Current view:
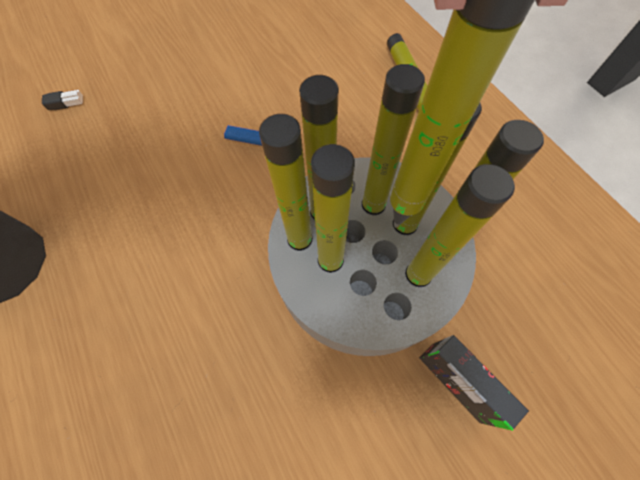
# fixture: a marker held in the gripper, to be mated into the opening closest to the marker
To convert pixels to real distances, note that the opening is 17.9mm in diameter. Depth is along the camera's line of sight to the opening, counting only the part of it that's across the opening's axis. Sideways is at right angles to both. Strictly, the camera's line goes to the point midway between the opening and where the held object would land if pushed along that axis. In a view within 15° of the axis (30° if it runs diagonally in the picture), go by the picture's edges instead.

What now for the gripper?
It's lined up and straight, so push it straight in.
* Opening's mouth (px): [384, 252]
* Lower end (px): [395, 226]
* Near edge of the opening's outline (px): [380, 263]
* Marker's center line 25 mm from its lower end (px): [404, 205]
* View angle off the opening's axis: 23°
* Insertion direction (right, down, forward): [0.02, 0.39, 0.92]
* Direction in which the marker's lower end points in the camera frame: [0.02, 0.38, 0.92]
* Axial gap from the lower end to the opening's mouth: 0.0408 m
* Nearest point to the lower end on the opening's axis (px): [395, 226]
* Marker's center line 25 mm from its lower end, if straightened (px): [404, 205]
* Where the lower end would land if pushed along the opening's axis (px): [385, 251]
